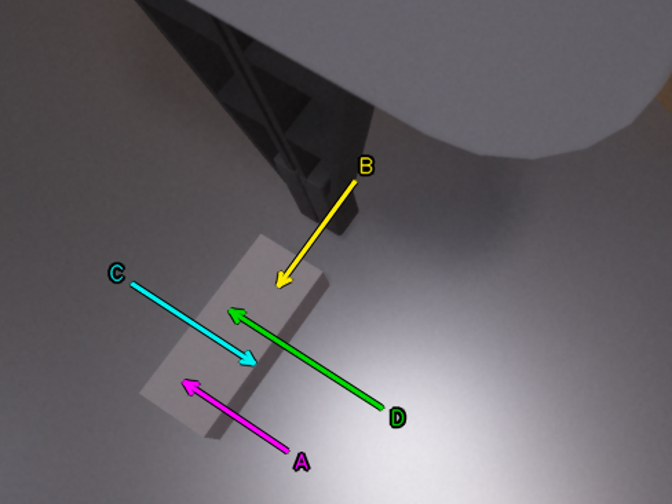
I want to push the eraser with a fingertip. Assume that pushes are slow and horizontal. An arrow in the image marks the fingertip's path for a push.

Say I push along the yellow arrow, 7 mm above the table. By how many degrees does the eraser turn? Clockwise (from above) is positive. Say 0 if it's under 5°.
0

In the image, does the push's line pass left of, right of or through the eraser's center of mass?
Through it

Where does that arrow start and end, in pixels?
From [354, 181] to [279, 285]
